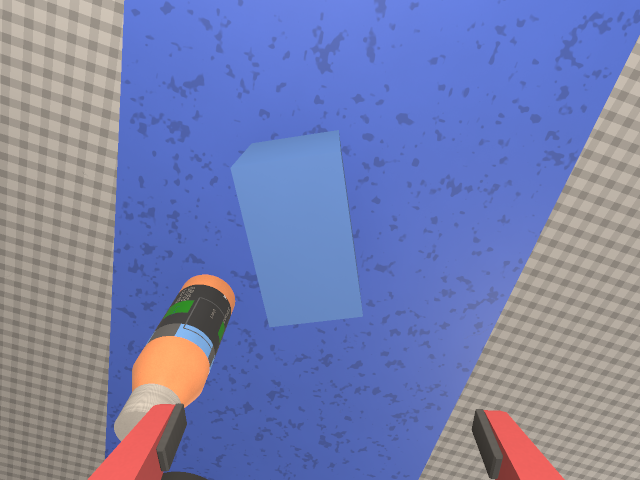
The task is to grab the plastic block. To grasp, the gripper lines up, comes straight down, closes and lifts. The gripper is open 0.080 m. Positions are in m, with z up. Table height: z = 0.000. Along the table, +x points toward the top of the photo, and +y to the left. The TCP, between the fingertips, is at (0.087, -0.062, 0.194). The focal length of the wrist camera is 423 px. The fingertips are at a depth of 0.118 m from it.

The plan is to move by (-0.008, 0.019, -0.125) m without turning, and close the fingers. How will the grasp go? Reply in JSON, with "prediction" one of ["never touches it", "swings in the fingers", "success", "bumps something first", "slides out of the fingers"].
{"prediction": "never touches it"}
